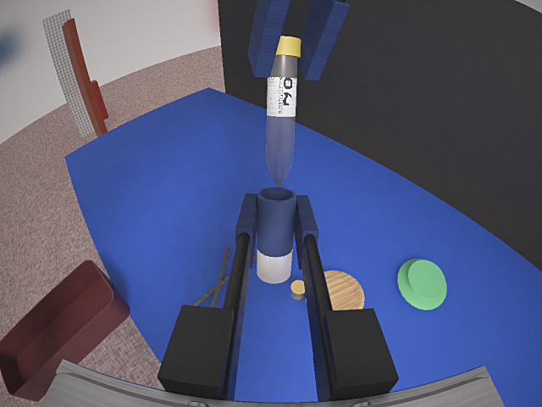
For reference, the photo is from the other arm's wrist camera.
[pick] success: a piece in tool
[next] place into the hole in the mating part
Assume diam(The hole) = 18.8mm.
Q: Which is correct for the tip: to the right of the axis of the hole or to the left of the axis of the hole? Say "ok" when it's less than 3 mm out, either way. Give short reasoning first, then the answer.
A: Tip at [278, 185], hole at [276, 193]
Gap along the axis ≈ 5.1 mm
Pushed straight in, it lands at [278, 193]
Its miss has a component of 1.4 px to the right
Scale that way ≈ 1.76 px/mm
Offset = 1.4 / 1.76 = 0.8 mm
Answer: ok
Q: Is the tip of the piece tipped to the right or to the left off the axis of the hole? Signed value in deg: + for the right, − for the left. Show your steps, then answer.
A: Tip at [278, 185]
50 mm back along its center line: [281, 94]
If it were straight, that would be at [281, 94]
The difference has a component of 0.3 px to the left
At about 1.96 px/mm, that's 0.3 / 1.96 = 0.2 mm
Its tail end leans asin(0.2 / 50) = 0° that way
Answer: 0
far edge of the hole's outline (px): [277, 187]
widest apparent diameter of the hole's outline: 33 px
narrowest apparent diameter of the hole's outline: 13 px
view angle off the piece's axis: 69 degrees
